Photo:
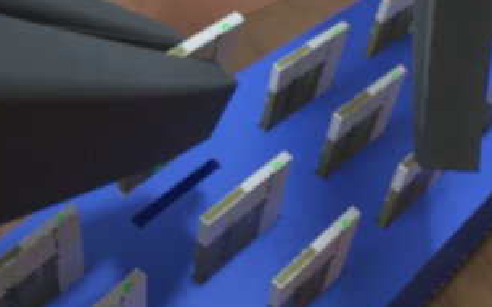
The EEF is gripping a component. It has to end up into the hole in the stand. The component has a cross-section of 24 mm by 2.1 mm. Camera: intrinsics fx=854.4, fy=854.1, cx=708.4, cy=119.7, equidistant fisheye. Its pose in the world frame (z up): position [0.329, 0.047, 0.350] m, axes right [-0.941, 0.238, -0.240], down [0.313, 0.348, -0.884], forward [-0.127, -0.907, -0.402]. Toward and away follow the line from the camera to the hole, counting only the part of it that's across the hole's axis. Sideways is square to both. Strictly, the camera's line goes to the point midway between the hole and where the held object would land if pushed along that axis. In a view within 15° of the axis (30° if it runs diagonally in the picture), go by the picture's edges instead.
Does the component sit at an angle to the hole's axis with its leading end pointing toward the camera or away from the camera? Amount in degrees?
Away, 5°
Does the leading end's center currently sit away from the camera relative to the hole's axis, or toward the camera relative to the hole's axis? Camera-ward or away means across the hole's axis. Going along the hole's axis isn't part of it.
Toward
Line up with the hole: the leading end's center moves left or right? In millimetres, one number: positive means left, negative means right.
-2.7
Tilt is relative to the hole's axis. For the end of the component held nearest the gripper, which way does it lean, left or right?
right
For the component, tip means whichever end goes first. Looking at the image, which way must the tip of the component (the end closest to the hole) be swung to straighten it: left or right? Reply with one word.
right
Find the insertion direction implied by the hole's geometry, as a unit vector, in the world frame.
[0.60, -0.39, -0.70]
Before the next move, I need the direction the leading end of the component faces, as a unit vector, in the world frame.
[0.65, -0.44, -0.63]
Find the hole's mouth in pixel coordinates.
(177, 191)
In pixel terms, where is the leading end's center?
(166, 160)
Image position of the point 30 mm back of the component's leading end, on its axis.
(187, 53)
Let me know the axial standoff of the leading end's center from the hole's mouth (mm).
17.1 mm
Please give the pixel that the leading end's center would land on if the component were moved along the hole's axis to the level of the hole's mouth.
(162, 215)
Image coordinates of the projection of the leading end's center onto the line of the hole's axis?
(182, 136)
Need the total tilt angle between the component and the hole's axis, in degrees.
6°
